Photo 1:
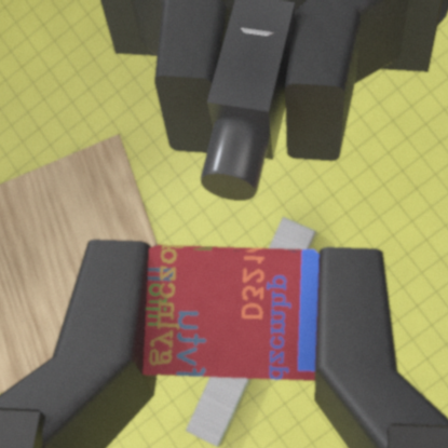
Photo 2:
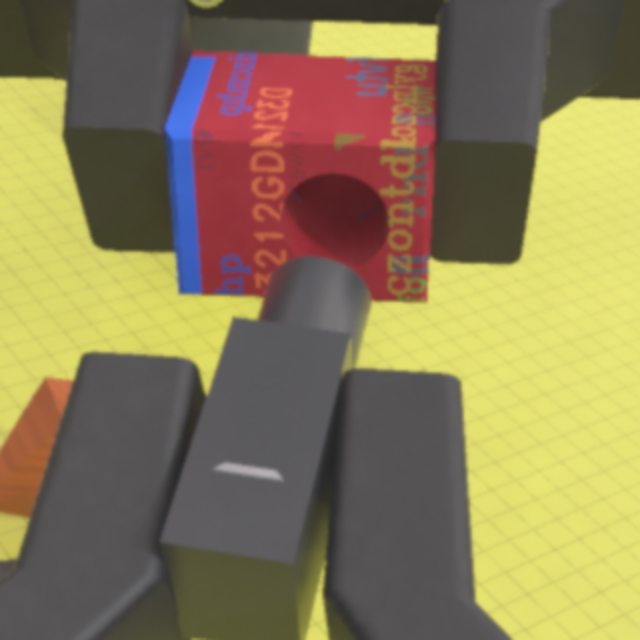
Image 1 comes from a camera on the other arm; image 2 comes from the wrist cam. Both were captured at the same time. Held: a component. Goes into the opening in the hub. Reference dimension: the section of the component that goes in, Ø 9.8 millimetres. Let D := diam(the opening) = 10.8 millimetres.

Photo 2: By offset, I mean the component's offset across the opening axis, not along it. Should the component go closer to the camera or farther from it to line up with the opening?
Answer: Closer

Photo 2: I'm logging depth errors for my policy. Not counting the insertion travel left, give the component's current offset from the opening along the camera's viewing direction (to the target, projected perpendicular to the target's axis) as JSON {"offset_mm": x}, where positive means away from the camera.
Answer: {"offset_mm": 1.3}

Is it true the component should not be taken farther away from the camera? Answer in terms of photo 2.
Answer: Yes

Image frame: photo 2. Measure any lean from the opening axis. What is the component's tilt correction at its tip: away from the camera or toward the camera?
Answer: The tip needs 18° away from the camera.

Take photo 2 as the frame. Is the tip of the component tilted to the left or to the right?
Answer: The tip is tilted to the right.

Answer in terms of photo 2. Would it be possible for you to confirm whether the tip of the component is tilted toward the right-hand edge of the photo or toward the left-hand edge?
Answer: It is tilted toward the right-hand edge.

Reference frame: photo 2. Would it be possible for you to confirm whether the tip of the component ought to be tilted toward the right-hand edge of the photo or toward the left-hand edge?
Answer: It ought to be tilted toward the left-hand edge.
